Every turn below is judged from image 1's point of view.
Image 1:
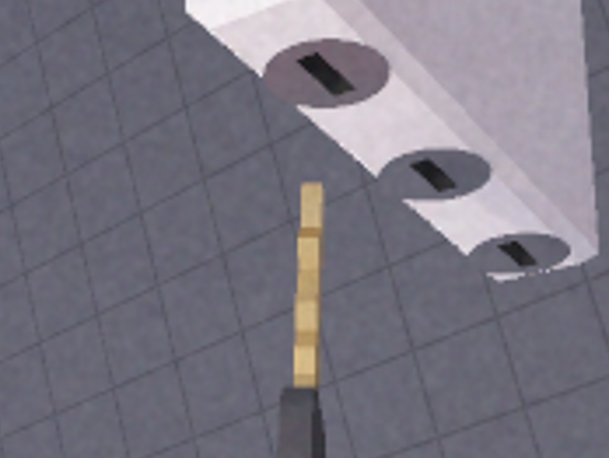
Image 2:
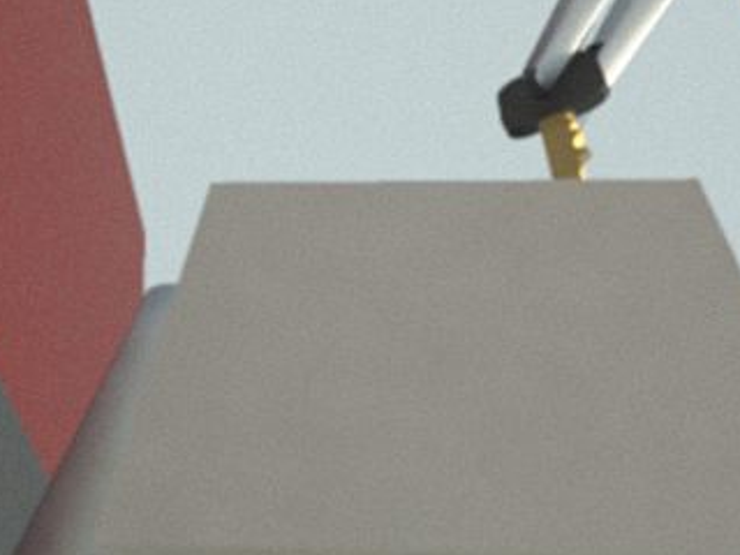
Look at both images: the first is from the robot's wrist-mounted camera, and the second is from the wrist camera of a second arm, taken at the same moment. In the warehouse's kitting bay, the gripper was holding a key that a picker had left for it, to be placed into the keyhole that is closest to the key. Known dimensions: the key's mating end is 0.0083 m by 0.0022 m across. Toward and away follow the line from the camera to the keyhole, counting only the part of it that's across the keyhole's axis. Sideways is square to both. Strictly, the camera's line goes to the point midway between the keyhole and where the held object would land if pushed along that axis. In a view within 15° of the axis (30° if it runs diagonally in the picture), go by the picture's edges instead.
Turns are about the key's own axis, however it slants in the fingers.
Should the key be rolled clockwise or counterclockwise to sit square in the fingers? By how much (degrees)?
Clockwise, 6 degrees
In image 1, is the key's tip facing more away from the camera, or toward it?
Away
